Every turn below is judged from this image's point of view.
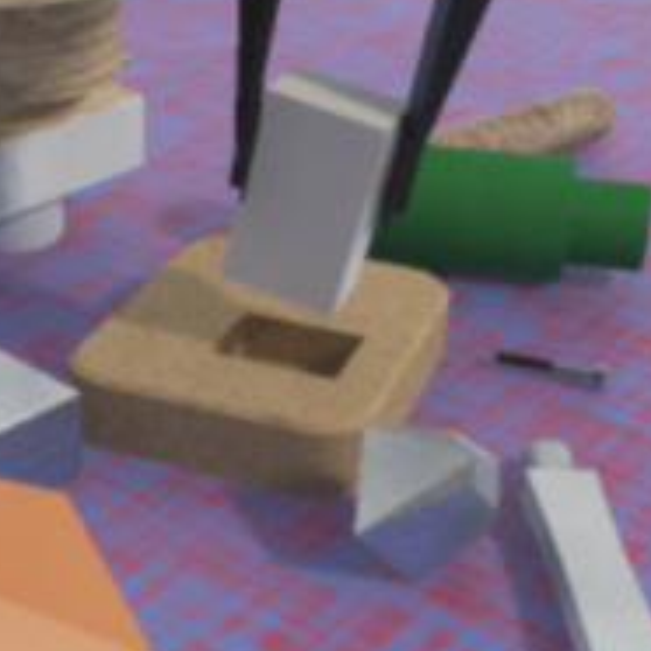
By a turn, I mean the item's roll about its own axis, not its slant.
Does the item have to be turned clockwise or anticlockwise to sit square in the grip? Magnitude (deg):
18 degrees anticlockwise
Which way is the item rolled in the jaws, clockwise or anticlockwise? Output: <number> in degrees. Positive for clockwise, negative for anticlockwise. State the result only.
18
